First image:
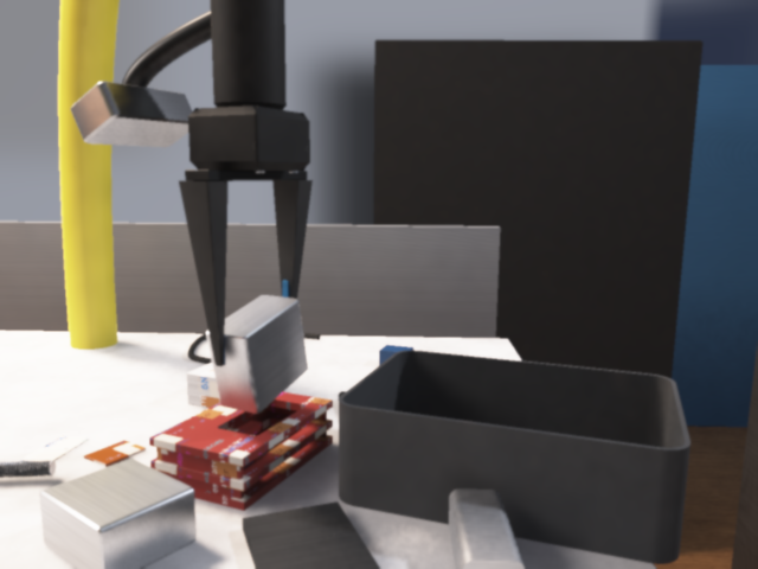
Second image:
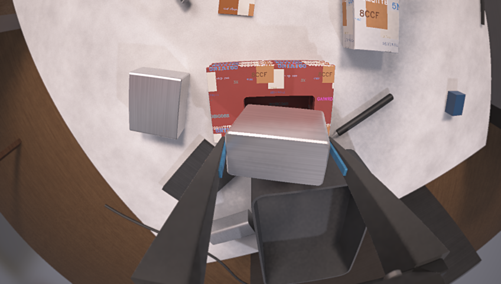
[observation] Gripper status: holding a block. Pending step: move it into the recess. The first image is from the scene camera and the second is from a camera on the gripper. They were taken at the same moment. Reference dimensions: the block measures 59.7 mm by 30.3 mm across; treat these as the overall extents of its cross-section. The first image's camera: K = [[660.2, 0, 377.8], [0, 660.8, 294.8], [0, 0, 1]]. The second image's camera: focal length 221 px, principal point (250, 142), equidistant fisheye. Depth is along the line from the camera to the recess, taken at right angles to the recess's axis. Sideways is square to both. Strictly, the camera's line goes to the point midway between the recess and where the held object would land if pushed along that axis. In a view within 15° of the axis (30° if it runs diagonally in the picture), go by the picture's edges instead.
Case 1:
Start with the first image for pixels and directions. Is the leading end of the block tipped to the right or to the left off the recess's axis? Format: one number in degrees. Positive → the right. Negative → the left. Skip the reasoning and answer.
+7.3
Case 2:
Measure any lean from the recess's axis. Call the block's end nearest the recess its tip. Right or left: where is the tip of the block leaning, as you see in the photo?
right
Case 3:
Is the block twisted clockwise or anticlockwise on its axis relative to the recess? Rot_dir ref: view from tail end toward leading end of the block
clockwise
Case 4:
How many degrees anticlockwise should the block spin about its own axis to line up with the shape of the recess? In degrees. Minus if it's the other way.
+2.4
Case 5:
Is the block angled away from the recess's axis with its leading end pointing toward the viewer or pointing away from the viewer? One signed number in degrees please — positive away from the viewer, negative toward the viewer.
+10.7
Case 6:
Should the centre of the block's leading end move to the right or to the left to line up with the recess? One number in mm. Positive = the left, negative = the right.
+2.4
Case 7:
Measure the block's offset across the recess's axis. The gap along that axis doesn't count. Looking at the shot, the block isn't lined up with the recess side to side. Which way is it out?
Right
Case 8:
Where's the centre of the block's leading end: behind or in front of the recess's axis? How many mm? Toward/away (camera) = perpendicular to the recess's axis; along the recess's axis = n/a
in front, 0.9 mm
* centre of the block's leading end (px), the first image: (266, 387)
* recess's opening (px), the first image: (263, 415)
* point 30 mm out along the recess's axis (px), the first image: (262, 371)
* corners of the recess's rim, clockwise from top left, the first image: (214, 427), (269, 398), (307, 405), (256, 436)
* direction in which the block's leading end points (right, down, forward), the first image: [0.09, 0.92, 0.38]
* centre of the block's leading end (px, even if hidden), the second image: (283, 125)
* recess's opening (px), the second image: (279, 113)
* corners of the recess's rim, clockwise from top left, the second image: (243, 97), (315, 95), (312, 129), (245, 131)
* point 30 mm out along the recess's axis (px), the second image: (284, 127)
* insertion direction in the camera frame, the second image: [0.00, -0.46, 0.89]
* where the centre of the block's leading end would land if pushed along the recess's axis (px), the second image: (280, 116)
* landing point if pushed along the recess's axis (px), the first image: (267, 416)
